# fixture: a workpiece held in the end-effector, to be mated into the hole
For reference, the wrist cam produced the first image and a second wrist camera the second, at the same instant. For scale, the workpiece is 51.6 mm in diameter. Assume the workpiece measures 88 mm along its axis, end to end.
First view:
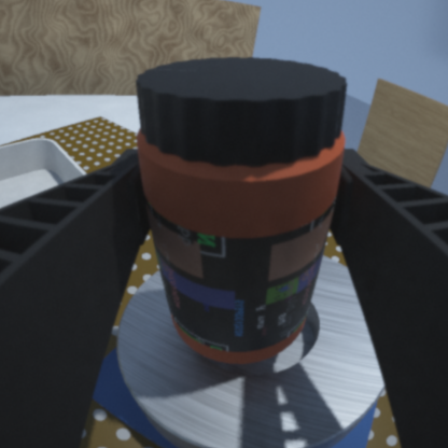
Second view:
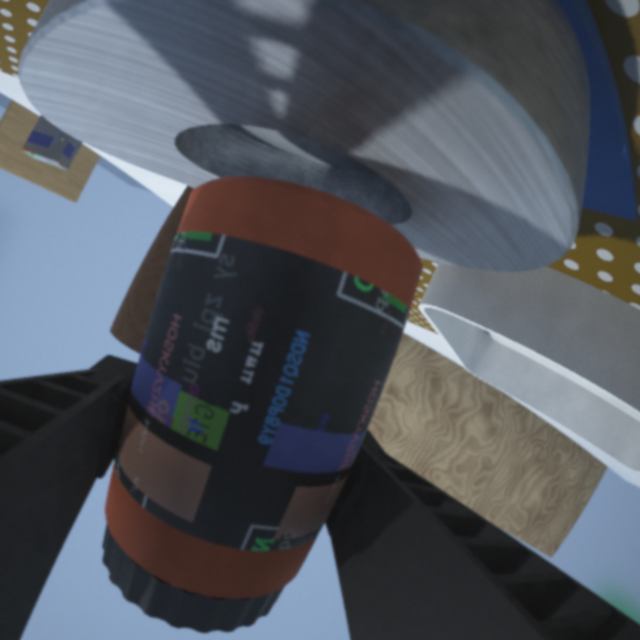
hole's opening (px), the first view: [254, 320]
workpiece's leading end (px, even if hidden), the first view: [238, 307]
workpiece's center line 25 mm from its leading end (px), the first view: [239, 265]
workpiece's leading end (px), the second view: [308, 226]
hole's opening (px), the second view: [292, 180]
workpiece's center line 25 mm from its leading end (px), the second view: [272, 334]
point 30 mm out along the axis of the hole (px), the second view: [250, 308]
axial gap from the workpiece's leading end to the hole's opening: 8.8 mm
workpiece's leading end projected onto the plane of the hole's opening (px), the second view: [320, 189]
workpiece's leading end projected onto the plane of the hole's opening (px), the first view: [238, 321]
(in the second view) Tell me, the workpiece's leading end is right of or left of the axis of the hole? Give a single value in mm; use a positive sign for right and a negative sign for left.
6.4
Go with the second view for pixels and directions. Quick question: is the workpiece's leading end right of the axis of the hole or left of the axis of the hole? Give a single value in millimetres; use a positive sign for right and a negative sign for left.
6.4
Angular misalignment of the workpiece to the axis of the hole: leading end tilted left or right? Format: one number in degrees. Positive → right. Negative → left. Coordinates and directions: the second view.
0
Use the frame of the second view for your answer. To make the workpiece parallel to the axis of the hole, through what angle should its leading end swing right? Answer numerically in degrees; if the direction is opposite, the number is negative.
0
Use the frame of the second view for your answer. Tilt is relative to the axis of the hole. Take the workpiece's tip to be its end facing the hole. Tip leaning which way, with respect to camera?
Away from the camera.
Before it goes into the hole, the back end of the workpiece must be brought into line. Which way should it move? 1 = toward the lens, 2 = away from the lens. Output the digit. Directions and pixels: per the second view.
2
